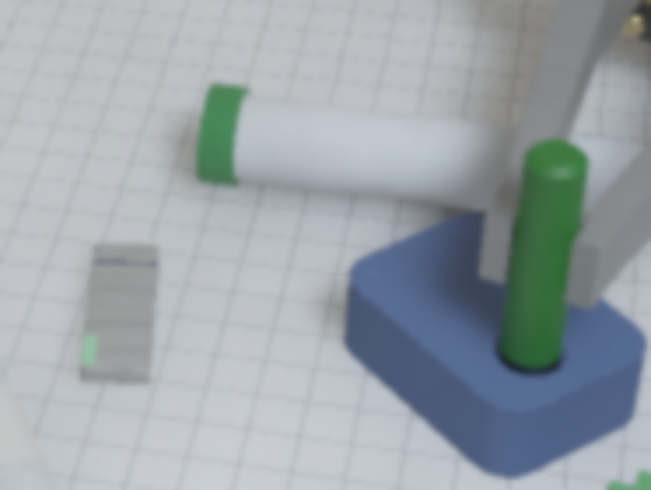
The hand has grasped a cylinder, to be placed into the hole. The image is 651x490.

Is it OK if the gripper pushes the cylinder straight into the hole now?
Yes. It's lined up and straight, so guide it straight in.
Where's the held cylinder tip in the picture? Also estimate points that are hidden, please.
[529, 352]
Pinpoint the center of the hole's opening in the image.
[530, 352]
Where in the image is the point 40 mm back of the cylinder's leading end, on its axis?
[553, 185]
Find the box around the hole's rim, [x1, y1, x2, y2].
[498, 332, 561, 373]
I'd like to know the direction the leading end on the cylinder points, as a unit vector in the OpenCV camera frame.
[0.05, 0.77, 0.63]
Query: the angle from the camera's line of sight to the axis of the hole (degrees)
49°
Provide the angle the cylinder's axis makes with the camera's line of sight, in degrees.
49°
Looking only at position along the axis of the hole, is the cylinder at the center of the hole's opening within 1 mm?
Yes
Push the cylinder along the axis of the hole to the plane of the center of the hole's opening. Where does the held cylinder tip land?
[529, 353]
